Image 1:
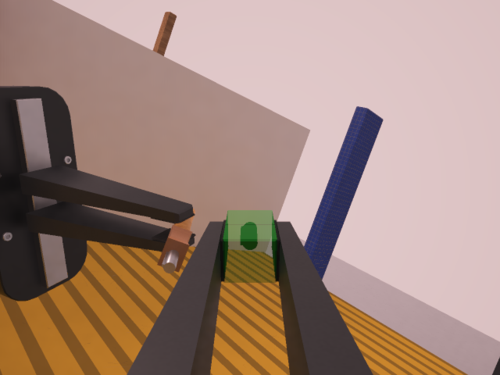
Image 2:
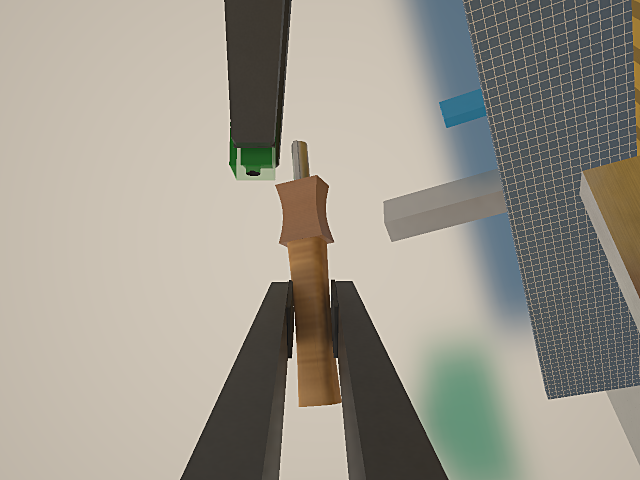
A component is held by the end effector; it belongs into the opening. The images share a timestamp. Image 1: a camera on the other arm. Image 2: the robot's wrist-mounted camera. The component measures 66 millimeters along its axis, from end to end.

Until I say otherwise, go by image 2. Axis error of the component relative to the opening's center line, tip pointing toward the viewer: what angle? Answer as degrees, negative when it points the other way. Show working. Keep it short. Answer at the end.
If it were straight, the component would be seen about 68° from end-on
It's seen about 63° from end-on
Its back end leans 68 - 63 = 5° toward the viewer, so its tip points away from the viewer
Answer: -5
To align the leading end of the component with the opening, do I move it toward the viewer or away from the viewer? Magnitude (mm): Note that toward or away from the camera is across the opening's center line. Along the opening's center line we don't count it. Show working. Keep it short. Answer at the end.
Image 2: tip at [299, 144], opening at [253, 173]
Image 1: tip at [169, 267], opening at [249, 228]
Let g be the gap along the axis, d the offset away from image 2's camera, and s the offset to the right in image 2
s ≈ 13.2 mm
In image 2 it looks -8.1 mm out along the axis: 0.95 g + 0.32 d - 0.01 s = -8.1
In image 1 it looks -28.0 mm across the axis (right is positive): 1.0 d + 0.08 s = -28.0
Solving: g = 1.4 mm, d = -29.1 mm
Answer: Away, 29.1 mm
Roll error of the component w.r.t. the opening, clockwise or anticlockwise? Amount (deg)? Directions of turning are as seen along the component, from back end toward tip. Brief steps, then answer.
Across its tip, its midline runs from [291, 146] to [306, 142]
Matched to the opening, that would run from [291, 145] to [307, 144]
So it's rolled about 23° anticlockwise
Answer: Anticlockwise, 23°
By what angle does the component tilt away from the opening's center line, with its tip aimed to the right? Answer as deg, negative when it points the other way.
-4
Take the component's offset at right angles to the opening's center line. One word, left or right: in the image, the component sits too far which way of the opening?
right
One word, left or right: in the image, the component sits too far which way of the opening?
right
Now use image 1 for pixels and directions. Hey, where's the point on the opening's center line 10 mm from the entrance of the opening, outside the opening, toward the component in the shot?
[249, 217]
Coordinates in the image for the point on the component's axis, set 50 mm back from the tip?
[182, 224]
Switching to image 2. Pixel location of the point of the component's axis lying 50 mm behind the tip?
[314, 334]
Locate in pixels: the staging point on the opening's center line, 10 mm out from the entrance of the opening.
[252, 203]
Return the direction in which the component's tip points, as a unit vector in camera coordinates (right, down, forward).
[-0.09, -0.96, 0.27]
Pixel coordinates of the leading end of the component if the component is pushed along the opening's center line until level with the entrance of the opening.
[299, 139]
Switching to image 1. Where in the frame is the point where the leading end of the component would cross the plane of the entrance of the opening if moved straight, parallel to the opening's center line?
[168, 270]
